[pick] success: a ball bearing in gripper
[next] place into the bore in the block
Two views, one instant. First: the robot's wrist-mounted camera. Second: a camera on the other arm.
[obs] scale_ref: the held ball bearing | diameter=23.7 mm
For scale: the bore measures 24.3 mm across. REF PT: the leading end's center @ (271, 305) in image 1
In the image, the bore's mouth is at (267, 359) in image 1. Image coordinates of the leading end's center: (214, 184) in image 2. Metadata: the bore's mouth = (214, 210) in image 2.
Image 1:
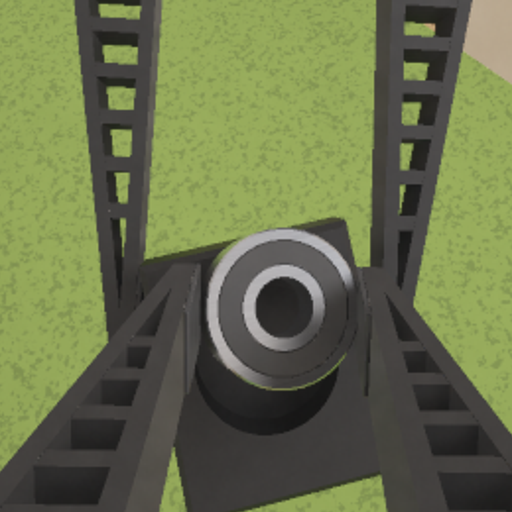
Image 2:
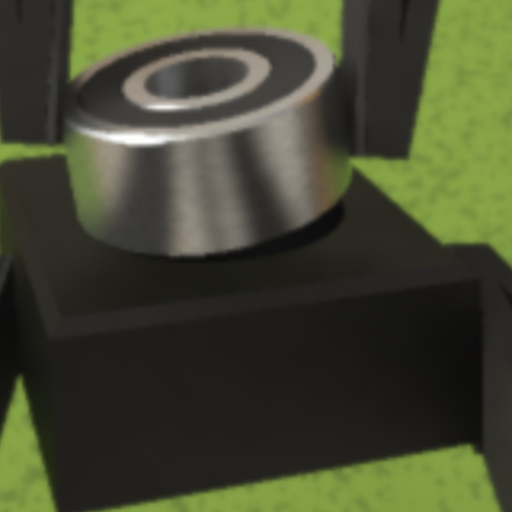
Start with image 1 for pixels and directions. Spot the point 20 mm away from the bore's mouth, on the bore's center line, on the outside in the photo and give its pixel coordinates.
(275, 387)
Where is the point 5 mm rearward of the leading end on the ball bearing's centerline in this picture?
(277, 306)
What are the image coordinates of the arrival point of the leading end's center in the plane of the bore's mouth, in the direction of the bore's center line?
(269, 300)
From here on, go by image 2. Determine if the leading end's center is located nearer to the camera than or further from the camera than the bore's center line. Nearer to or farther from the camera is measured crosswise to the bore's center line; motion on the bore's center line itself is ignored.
nearer
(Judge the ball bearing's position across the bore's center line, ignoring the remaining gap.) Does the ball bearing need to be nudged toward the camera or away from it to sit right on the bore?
Away from it
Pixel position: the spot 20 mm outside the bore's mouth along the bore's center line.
(209, 1)
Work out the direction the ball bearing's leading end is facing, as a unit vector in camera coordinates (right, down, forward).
[0.14, 0.95, 0.27]
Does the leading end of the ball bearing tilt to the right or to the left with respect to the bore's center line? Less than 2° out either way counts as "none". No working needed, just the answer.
right
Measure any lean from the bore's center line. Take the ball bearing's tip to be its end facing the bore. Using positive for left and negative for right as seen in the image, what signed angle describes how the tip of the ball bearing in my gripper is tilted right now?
-7°
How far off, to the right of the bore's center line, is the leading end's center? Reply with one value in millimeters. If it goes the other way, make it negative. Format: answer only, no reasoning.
0
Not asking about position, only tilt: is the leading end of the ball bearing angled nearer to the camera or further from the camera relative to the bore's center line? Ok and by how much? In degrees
further, 6°
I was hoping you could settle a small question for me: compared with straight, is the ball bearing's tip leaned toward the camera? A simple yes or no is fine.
No
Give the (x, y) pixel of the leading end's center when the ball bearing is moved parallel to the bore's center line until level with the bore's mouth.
(215, 250)
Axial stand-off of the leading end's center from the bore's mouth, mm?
6 mm
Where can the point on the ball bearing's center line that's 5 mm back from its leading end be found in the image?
(205, 130)
